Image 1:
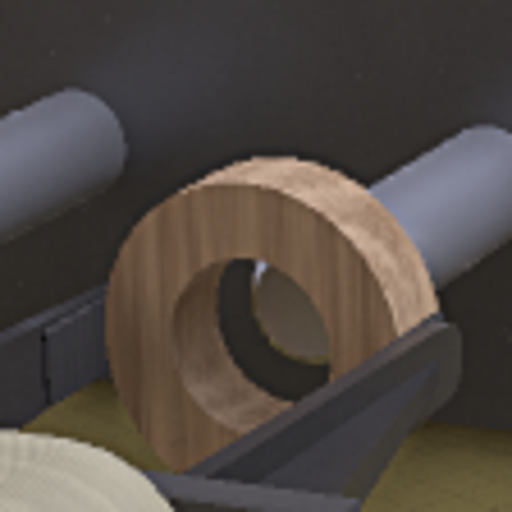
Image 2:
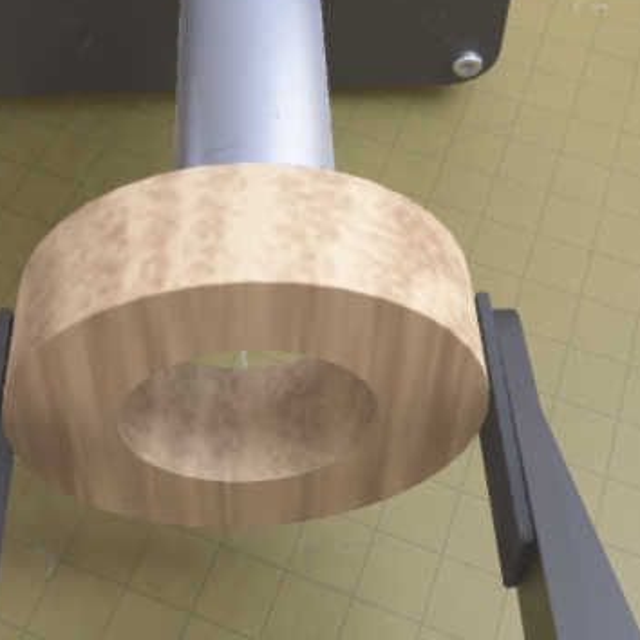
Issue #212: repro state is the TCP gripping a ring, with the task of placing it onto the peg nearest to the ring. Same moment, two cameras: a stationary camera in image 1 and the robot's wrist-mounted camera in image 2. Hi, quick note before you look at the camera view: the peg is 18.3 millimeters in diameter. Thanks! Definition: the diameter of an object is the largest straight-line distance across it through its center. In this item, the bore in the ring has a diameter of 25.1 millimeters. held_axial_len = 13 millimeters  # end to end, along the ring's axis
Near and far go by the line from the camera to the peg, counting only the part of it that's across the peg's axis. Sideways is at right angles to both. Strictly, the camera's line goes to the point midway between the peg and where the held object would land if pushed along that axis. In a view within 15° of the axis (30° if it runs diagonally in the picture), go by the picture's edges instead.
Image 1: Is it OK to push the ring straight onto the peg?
Yes. It's lined up and straight, so push it straight on.

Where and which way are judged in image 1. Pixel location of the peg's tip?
(302, 304)

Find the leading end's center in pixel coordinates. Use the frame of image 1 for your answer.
(293, 318)

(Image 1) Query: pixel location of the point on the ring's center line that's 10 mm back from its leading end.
(260, 340)

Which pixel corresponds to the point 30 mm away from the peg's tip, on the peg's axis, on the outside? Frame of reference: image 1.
(198, 372)

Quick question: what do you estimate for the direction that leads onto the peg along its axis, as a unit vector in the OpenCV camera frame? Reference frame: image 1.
[0.38, -0.14, 0.92]

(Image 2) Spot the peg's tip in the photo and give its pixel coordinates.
(256, 286)

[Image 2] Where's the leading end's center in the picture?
(247, 304)

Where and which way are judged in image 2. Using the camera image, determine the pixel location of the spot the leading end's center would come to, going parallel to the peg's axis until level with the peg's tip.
(247, 296)

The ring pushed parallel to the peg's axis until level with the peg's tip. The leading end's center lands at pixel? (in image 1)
(297, 316)

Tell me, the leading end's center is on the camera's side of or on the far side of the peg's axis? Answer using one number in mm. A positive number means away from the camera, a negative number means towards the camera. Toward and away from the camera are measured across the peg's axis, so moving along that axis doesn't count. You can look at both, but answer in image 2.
1.8
